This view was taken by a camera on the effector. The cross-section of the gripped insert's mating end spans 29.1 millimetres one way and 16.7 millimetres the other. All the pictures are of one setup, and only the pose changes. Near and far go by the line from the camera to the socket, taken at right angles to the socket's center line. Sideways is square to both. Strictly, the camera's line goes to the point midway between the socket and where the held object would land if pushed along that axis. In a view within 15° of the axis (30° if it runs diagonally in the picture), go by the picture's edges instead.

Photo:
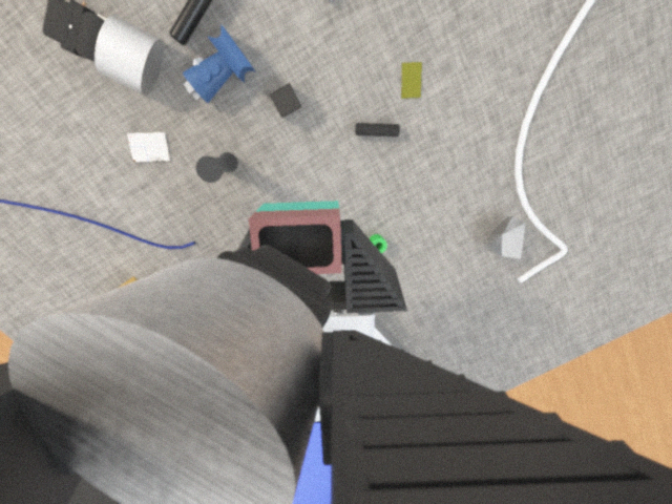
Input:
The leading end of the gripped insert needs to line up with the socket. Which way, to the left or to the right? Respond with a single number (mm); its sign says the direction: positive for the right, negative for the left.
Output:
-1.0
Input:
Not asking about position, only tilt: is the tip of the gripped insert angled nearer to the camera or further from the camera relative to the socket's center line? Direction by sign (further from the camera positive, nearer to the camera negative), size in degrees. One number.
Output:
5.6
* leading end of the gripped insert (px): [288, 281]
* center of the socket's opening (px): [296, 247]
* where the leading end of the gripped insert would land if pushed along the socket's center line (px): [296, 254]
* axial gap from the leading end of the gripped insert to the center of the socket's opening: 27.8 mm

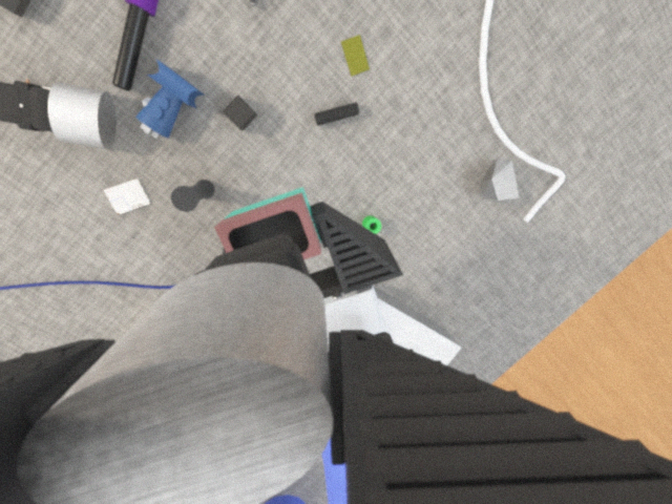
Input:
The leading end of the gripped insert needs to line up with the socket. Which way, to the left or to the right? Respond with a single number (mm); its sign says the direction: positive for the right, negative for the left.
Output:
-0.4
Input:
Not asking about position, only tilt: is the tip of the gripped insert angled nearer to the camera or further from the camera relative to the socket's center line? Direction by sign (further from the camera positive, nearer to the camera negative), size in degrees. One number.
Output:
0.1
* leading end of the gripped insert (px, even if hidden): [259, 264]
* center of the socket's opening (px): [269, 240]
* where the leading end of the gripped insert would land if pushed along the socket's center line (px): [269, 242]
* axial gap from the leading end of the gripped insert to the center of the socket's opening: 27.6 mm

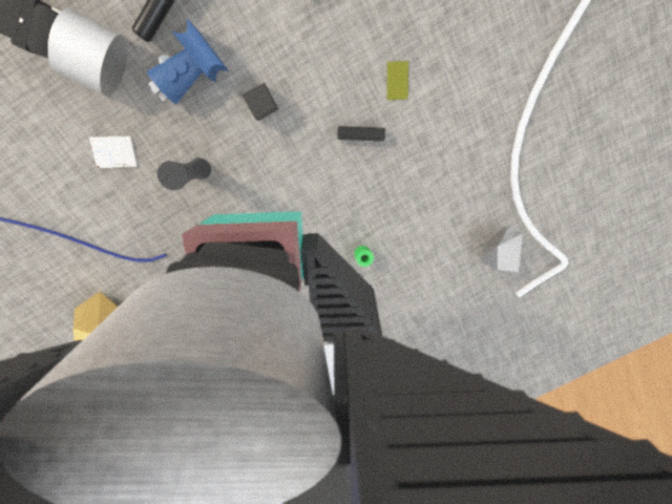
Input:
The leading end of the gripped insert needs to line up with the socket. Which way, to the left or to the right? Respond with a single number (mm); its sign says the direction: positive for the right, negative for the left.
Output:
-2.2
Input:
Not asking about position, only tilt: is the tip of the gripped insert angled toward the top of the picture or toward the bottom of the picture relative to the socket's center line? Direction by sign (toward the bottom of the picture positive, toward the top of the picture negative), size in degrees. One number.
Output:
0.5
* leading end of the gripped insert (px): [246, 266]
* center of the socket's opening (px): [242, 267]
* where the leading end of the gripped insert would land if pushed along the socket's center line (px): [247, 264]
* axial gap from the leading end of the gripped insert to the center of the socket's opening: 2.0 mm

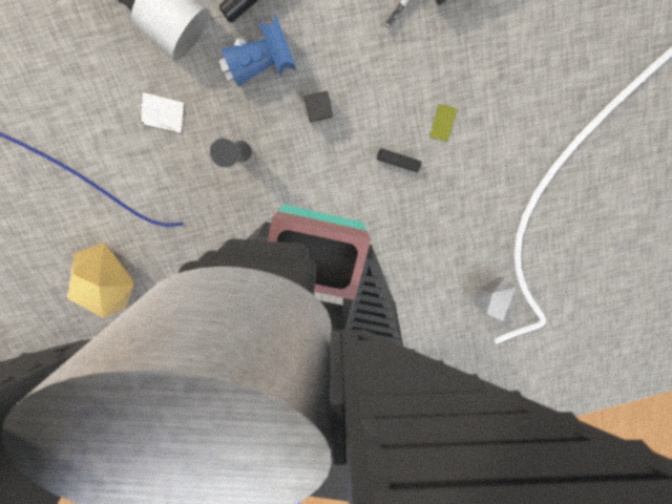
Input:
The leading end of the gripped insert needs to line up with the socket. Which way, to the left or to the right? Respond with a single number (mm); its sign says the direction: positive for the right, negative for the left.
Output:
16.5
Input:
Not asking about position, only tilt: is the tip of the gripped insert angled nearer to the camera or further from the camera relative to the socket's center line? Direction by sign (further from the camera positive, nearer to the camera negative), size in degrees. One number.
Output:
-2.7
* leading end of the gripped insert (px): [267, 262]
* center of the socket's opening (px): [314, 260]
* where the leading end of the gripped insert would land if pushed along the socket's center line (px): [273, 251]
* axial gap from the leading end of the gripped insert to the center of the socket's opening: 12.8 mm

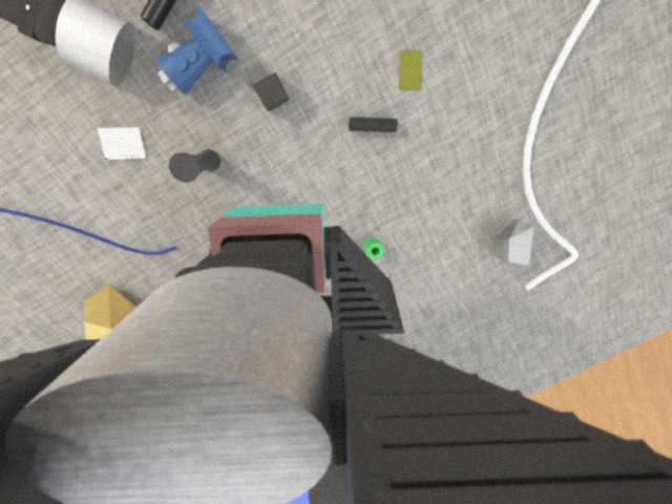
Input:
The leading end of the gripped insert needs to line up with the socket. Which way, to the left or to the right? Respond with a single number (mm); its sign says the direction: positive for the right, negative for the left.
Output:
0.0
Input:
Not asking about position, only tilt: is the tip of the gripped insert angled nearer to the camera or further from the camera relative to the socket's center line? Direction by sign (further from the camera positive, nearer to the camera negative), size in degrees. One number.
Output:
0.0
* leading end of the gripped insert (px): [267, 262]
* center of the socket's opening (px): [268, 261]
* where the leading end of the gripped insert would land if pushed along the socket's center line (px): [268, 261]
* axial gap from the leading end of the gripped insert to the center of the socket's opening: 0.9 mm

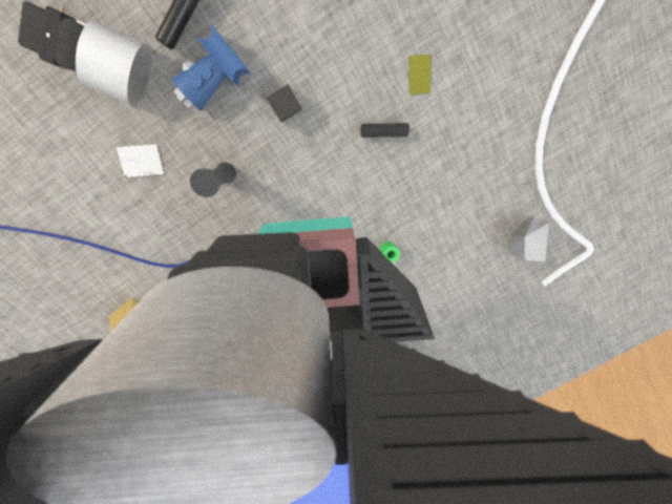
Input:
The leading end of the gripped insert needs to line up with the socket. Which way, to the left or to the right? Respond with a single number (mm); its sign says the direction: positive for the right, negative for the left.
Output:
17.7
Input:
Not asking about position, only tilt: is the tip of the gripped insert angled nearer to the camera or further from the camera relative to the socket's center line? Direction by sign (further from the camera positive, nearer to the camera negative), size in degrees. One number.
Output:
-2.5
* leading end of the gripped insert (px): [260, 254]
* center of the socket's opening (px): [305, 277]
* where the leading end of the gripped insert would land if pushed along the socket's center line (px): [262, 251]
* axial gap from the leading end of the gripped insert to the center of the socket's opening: 2.8 mm
